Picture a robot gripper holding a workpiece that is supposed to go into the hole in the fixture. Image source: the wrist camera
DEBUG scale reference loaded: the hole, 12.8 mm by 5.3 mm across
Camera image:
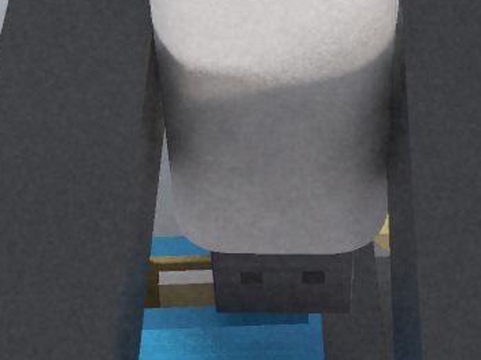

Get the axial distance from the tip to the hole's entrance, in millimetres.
0.3 mm

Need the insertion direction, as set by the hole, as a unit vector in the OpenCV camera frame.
[-0.01, 0.77, 0.64]

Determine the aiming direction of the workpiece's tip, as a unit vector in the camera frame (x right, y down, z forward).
[0.02, 0.77, 0.64]

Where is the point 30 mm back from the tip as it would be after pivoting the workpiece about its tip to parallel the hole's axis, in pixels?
(287, 68)

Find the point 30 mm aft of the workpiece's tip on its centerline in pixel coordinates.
(275, 68)

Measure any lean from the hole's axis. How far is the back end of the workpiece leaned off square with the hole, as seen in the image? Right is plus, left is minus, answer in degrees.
-2°

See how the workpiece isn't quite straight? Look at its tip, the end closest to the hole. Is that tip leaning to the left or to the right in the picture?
Right

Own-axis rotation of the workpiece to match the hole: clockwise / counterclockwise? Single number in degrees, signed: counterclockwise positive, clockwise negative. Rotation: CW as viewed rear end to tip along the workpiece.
+4

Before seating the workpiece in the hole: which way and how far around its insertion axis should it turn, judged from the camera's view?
counterclockwise 4°

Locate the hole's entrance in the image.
(211, 279)

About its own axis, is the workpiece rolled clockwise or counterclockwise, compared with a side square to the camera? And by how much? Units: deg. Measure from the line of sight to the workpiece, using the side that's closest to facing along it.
Clockwise, 3°

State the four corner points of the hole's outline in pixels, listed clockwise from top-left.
(141, 257), (281, 252), (283, 303), (139, 308)

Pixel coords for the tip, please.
(284, 292)

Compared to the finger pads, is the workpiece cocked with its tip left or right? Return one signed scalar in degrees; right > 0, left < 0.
+3

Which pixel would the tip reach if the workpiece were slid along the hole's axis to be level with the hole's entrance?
(284, 294)

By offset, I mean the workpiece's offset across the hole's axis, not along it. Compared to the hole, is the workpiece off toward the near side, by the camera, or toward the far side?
Toward the near side, 1.6 mm.

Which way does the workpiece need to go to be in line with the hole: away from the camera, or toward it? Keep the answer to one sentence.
It needs to go away from the camera.

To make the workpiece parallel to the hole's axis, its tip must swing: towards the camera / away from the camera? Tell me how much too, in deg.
0°
